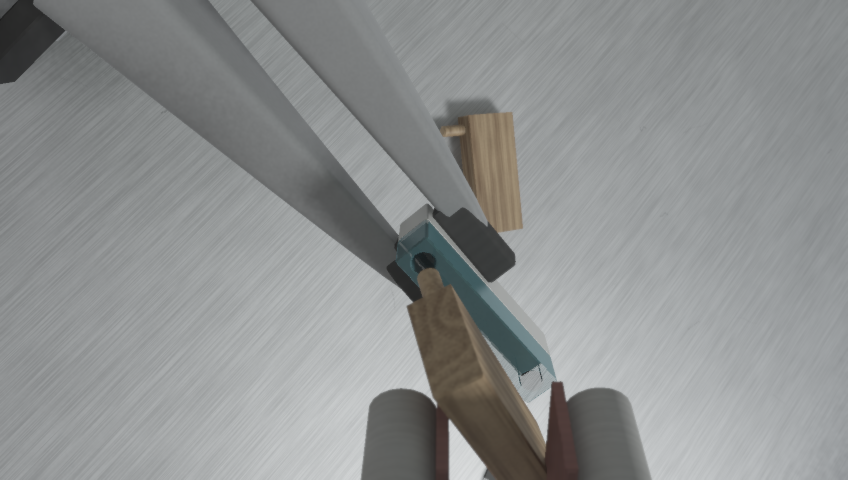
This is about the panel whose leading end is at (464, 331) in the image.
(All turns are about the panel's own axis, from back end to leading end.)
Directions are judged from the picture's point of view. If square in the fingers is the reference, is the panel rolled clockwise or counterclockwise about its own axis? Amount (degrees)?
23° counterclockwise
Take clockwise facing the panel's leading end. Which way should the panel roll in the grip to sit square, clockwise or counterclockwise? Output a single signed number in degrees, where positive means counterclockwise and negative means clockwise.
23
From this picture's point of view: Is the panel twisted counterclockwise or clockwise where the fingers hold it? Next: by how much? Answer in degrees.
23° counterclockwise
